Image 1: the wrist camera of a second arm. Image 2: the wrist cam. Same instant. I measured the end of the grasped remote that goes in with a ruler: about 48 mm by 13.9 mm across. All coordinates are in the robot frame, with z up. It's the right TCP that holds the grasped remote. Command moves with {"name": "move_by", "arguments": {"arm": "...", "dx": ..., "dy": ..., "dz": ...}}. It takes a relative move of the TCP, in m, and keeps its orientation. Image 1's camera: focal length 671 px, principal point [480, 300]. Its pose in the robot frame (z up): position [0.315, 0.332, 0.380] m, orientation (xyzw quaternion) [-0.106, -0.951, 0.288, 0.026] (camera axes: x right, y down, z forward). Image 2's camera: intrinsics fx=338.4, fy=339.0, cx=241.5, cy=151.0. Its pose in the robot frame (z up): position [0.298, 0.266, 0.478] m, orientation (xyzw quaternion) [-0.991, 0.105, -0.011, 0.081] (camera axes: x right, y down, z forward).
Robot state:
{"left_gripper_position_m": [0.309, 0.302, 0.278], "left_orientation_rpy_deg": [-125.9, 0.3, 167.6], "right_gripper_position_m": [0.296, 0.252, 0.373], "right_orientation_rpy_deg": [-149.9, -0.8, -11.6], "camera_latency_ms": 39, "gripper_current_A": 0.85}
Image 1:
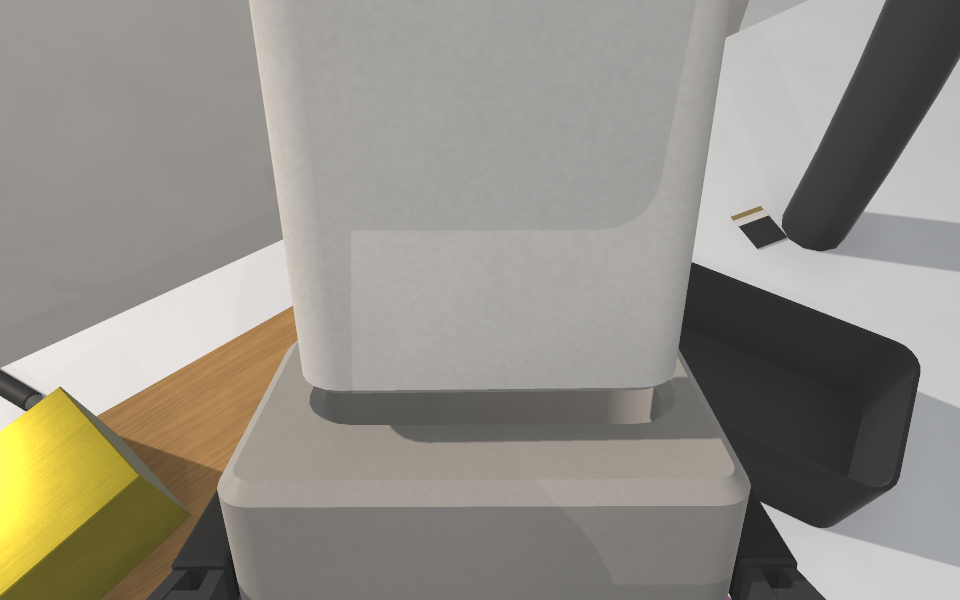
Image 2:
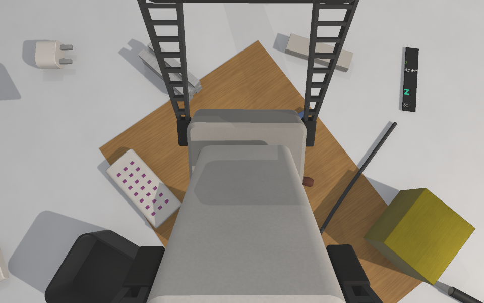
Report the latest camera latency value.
39 ms

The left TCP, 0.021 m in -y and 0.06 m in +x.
{"name": "move_by", "arguments": {"arm": "left", "dx": 0.060, "dy": -0.021, "dz": 0.000}}

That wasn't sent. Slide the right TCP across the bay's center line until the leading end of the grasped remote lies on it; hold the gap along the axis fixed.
{"name": "move_by", "arguments": {"arm": "right", "dx": -0.002, "dy": -0.005, "dz": -0.003}}
